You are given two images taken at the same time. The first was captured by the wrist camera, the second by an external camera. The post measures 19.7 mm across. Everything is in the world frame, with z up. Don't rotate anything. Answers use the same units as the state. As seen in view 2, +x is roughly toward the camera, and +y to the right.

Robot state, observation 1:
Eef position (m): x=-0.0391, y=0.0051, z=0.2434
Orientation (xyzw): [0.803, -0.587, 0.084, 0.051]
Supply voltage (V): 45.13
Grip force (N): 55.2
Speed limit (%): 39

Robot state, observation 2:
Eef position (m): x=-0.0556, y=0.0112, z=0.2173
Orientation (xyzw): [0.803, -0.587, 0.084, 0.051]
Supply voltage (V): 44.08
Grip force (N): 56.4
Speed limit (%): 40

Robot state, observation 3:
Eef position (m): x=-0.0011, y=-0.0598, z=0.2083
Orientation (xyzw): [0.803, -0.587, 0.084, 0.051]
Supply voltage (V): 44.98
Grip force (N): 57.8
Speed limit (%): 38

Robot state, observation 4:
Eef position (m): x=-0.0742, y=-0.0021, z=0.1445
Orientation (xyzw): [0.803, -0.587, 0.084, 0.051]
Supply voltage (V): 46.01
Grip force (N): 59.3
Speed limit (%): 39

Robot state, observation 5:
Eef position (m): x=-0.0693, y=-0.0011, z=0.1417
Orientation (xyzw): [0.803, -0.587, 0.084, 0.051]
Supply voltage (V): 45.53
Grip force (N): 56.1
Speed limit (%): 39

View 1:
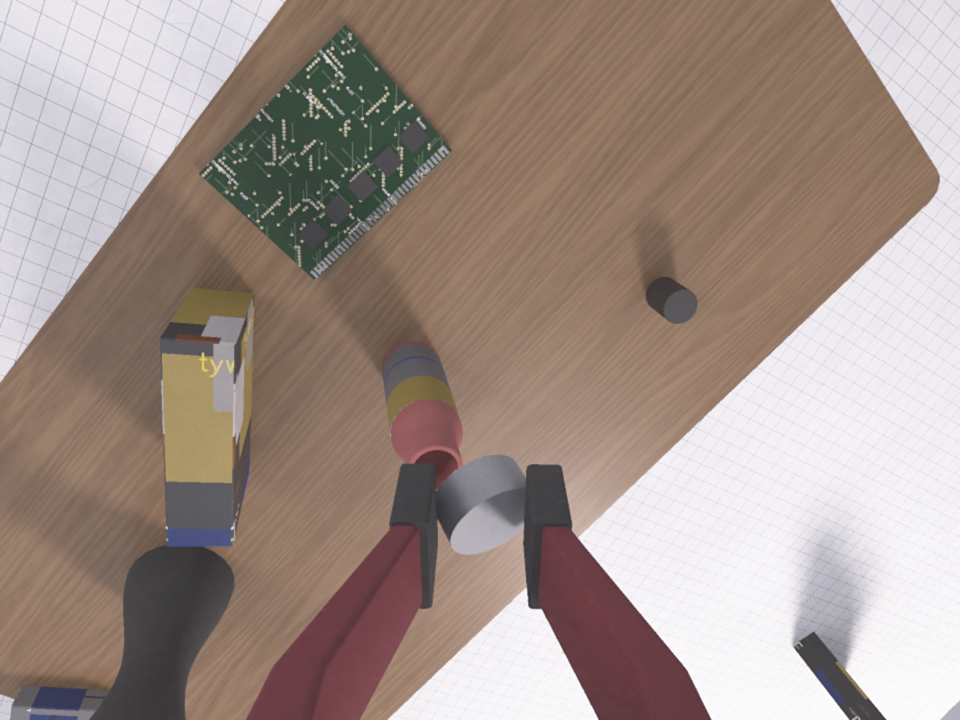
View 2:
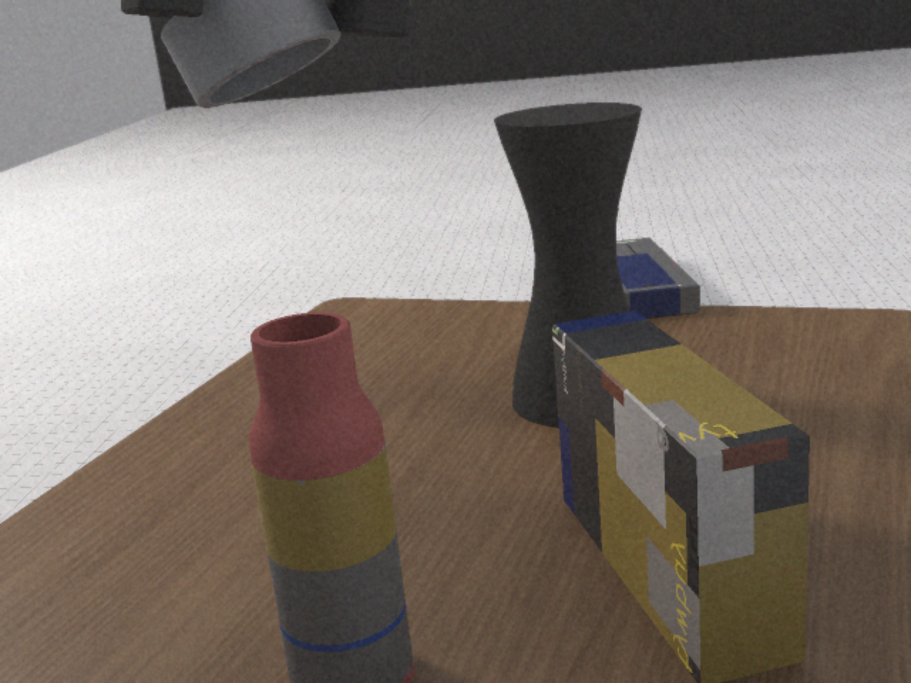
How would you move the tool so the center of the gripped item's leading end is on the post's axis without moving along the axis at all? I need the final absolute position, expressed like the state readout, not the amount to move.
x=-0.0975, y=-0.0053, z=0.1417

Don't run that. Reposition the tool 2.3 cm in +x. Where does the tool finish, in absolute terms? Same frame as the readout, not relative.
x=-0.0463, y=-0.0011, z=0.1417

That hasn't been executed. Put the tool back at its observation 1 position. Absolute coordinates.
x=-0.0391, y=0.0051, z=0.2434
